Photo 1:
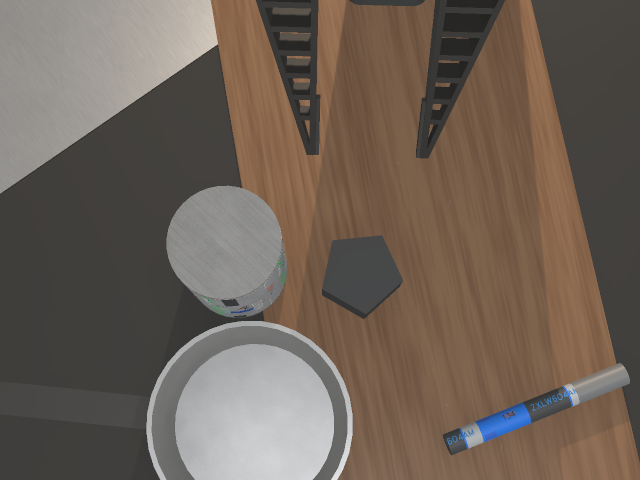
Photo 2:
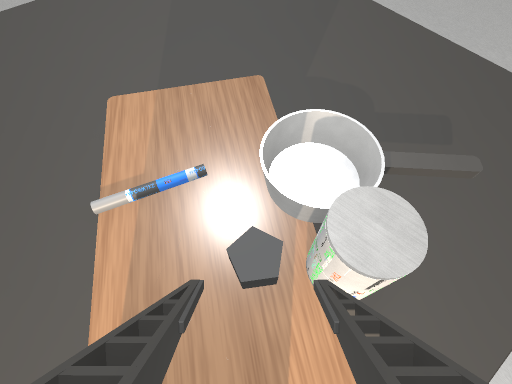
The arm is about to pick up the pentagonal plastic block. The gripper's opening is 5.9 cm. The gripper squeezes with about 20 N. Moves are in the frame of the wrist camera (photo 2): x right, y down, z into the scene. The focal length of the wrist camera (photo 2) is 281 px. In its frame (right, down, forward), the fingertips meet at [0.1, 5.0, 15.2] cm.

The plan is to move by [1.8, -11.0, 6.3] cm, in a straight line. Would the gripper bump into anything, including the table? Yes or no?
No
